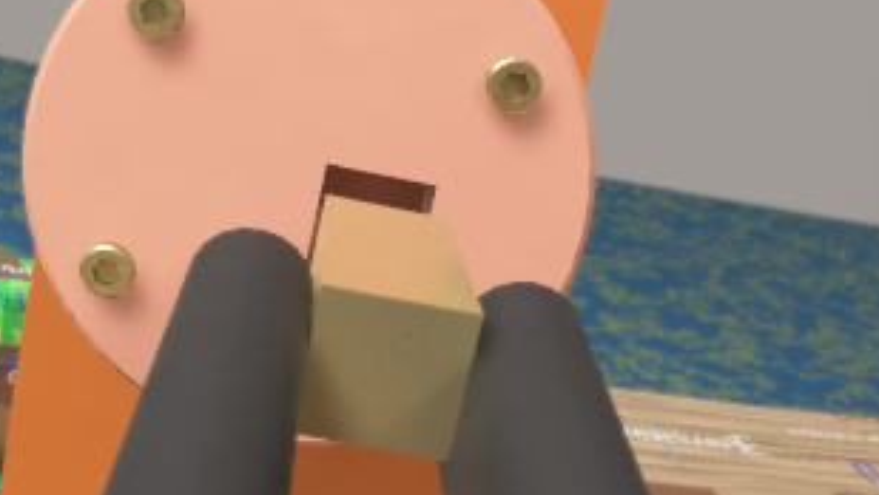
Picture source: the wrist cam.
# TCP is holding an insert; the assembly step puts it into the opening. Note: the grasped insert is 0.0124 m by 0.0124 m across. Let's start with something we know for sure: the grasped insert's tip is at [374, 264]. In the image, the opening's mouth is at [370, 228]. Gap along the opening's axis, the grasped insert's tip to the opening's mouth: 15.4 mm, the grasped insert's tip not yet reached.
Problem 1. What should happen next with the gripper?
It's lined up and straight, so guide it straight in.
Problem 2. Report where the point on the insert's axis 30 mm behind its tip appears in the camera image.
[384, 365]
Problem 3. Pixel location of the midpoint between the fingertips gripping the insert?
[375, 349]
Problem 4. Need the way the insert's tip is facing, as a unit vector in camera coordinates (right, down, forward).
[-0.02, -0.05, 1.00]
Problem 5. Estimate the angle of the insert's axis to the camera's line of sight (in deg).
15°
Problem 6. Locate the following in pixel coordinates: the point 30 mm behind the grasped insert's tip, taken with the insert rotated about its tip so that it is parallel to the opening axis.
[383, 368]
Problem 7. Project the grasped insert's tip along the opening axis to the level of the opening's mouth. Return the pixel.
[370, 228]
